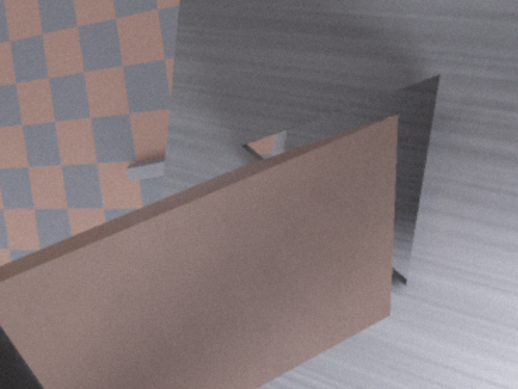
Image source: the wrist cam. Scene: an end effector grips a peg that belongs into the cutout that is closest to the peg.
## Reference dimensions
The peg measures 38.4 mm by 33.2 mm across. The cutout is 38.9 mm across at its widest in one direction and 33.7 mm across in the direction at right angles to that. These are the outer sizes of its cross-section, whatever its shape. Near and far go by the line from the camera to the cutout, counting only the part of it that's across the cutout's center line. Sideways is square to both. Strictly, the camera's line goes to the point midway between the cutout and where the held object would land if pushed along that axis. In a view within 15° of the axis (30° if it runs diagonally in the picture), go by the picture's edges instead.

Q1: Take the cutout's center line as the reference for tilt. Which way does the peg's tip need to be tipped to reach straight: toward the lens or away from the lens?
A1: Away from the lens, by 17°.
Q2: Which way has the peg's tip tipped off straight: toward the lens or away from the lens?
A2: Toward the lens, by 17°.
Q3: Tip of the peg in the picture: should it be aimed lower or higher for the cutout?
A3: lower
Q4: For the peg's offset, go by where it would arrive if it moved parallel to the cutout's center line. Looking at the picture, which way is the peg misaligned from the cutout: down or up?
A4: Down
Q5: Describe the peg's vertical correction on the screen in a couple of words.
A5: Move it up
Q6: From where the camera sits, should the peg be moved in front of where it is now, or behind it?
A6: in front
